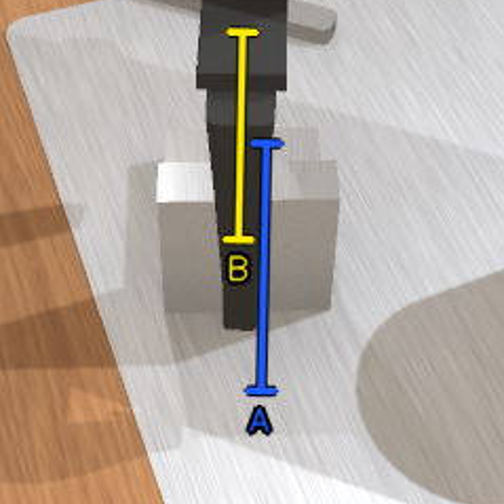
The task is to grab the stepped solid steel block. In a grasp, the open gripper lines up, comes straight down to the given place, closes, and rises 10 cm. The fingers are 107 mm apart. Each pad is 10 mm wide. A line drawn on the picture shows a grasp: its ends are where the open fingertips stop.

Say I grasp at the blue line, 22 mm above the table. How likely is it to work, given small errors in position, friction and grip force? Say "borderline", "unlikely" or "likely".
likely
